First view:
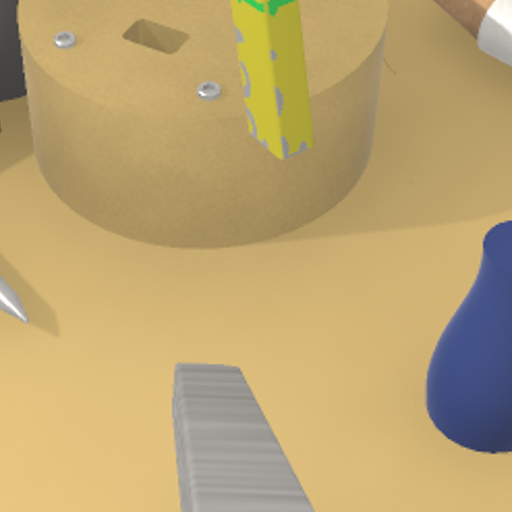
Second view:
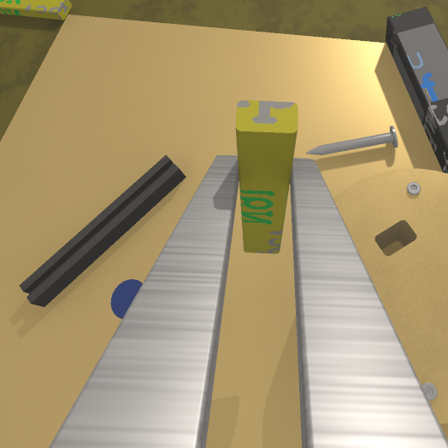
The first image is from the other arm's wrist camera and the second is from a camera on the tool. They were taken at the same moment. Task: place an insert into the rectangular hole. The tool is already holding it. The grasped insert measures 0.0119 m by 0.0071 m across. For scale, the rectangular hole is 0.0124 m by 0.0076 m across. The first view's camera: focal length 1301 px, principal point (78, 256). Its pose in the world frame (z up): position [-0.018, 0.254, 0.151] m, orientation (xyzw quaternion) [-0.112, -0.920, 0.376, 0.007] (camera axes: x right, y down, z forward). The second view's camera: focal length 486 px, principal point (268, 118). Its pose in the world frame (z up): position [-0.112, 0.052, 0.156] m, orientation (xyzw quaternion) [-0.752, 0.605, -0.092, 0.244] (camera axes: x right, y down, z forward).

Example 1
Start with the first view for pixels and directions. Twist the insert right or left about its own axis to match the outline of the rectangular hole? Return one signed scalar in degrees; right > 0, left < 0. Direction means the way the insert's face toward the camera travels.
+31
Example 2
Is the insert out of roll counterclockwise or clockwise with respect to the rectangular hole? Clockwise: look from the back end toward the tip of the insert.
clockwise
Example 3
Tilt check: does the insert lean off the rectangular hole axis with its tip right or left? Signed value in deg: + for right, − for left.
+8
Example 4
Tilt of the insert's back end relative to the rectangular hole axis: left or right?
left
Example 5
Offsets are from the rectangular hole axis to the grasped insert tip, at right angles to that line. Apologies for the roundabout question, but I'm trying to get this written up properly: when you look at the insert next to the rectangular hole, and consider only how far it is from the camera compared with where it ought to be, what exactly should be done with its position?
Move it farther from the camera
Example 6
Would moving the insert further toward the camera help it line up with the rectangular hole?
No
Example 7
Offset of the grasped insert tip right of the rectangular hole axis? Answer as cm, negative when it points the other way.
+2.35
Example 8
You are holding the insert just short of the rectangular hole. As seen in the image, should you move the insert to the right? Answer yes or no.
No
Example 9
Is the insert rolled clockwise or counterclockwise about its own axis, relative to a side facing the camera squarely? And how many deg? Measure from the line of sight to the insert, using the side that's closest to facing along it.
counterclockwise, 27°
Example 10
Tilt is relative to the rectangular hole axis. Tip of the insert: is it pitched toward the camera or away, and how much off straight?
Toward, 7°
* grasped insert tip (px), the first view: (281, 138)
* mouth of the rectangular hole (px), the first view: (156, 36)
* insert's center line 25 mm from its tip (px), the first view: (265, 12)
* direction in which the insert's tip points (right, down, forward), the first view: [0.20, 0.77, 0.60]
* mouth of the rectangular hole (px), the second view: (395, 237)
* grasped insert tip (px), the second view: (262, 242)
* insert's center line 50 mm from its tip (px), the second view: (264, 178)
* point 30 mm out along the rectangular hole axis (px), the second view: (403, 208)
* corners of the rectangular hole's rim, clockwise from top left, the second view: (372, 237), (404, 218), (418, 237), (386, 257)
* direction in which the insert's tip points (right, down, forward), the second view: [-0.02, 0.53, 0.85]
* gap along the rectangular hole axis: 0.49 cm
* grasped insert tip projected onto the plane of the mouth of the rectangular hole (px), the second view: (264, 246)
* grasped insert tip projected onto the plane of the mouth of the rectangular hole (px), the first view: (280, 158)
